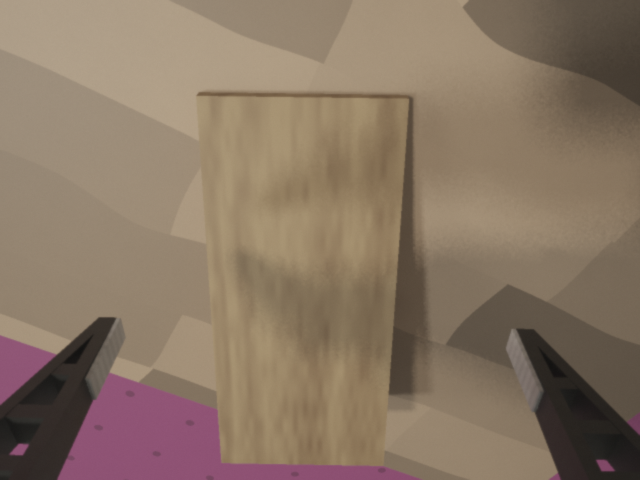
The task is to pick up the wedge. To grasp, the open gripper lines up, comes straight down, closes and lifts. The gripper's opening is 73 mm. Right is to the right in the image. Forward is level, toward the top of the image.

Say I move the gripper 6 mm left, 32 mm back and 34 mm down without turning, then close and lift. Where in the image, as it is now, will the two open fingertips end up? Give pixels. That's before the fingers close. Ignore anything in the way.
(167, 329) and (427, 336)

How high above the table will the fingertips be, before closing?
14 mm

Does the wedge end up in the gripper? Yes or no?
Yes

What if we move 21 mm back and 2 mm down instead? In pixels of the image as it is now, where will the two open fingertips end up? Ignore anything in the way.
(146, 393) and (486, 402)

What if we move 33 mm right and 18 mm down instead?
(300, 271) and (633, 281)
